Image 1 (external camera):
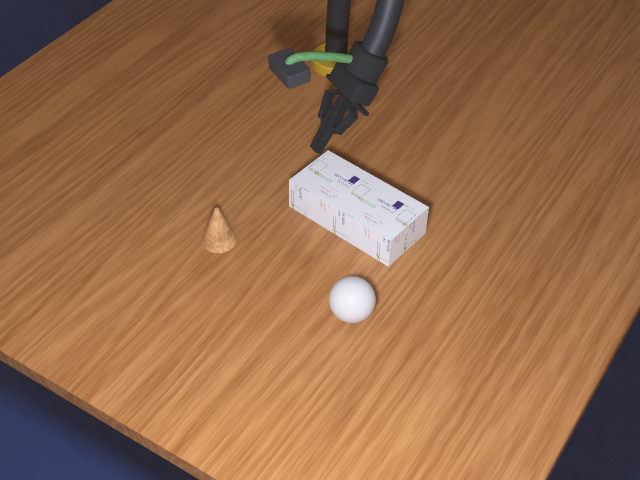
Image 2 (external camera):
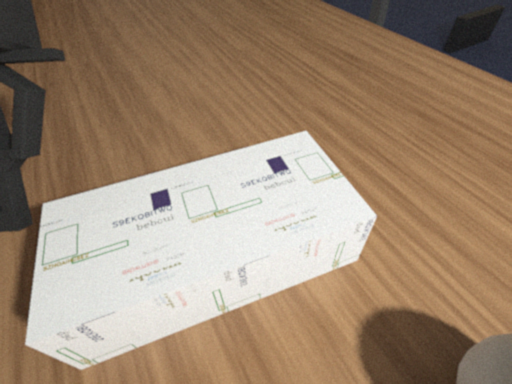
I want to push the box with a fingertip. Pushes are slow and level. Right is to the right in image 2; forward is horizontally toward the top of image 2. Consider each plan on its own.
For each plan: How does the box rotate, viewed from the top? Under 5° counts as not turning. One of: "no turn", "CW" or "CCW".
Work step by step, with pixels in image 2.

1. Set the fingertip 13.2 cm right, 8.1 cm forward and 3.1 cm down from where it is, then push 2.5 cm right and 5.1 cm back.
Center of mass: [209, 233]
Path: [218, 172] to [243, 215]
Looking along the push, its line passes 3.2 cm left of the center of mass.
Pushing on the left turns it clockwise.
Answer: CW

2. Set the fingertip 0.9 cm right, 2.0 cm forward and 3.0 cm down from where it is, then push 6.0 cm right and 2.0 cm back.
Center of mass: [209, 233]
Path: [61, 228] to [127, 248]
Looking along the push, its line passes 2.3 cm right of the center of mass.
Pushing on the right turns it counterclockwise.
Answer: CCW

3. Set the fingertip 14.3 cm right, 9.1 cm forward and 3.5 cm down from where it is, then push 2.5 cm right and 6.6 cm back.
Center of mass: [209, 233]
Path: [231, 167] to [257, 222]
Looking along the push, its line passes 4.1 cm left of the center of mass.
Pushing on the left turns it clockwise.
Answer: CW

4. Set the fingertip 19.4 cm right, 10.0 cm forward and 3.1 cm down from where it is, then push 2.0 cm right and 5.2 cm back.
Center of mass: [209, 233]
Path: [283, 157] to [310, 197]
Looking along the push, its line passes 9.1 cm left of the center of mass.
Pushing on the left turns it clockwise.
Answer: CW

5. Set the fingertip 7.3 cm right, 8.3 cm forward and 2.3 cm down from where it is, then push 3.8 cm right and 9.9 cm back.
Center of mass: [209, 233]
Path: [154, 166] to [175, 262]
Looking along the push, its line passes 2.8 cm right of the center of mass.
Pushing on the right turns it counterclockwise.
Answer: CCW
